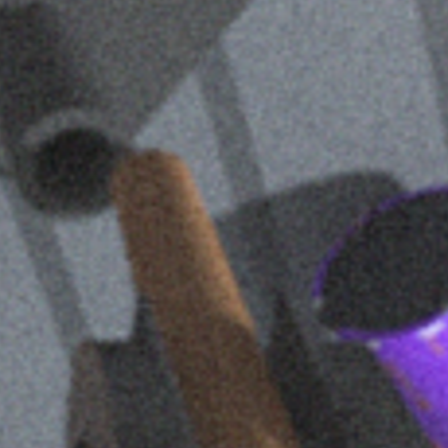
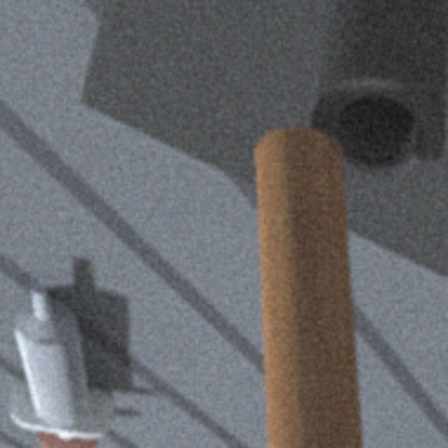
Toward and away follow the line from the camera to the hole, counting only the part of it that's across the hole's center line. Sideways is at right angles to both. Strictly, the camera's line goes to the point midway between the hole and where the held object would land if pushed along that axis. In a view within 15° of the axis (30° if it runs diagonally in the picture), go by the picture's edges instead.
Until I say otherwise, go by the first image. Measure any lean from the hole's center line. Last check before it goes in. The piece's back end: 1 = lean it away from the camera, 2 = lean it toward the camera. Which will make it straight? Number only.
1
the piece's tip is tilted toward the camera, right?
no
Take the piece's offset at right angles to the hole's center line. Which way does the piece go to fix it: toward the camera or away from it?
Toward the camera, 4.1 mm.
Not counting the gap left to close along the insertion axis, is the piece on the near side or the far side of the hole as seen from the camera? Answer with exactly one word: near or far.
far
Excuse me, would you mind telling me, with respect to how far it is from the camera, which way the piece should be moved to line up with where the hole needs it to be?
Nearer the camera
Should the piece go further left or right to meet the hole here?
left
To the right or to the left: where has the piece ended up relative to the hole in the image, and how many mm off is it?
To the right, 7.1 mm
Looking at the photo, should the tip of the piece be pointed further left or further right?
It should be pointed further left.
